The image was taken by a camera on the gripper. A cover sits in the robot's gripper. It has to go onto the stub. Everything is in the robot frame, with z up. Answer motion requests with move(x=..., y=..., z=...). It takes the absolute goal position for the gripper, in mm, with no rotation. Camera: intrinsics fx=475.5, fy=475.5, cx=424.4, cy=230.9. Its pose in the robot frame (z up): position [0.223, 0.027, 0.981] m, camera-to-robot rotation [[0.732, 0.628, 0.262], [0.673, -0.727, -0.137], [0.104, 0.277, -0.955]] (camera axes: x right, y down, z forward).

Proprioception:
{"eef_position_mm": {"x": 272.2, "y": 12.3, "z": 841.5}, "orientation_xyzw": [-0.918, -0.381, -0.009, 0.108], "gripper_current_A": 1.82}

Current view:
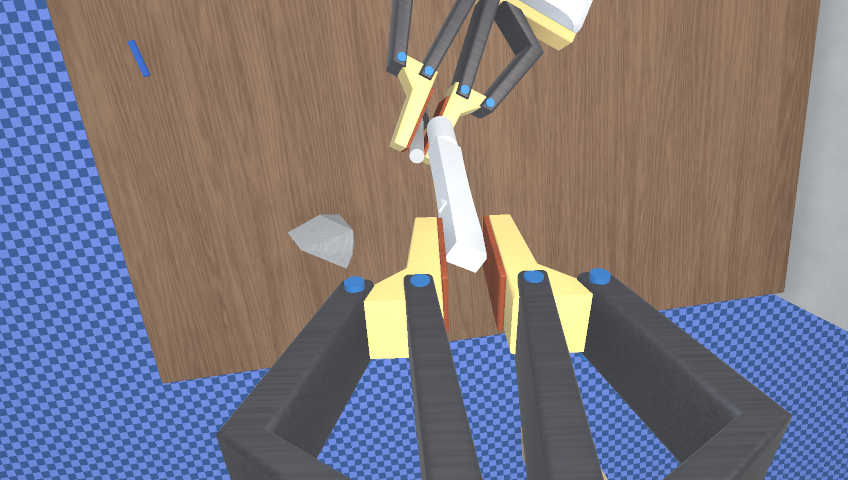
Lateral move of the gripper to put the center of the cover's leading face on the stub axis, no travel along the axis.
move(x=276.6, y=-7.1, z=837.2)

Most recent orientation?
[-0.918, -0.381, -0.009, 0.108]
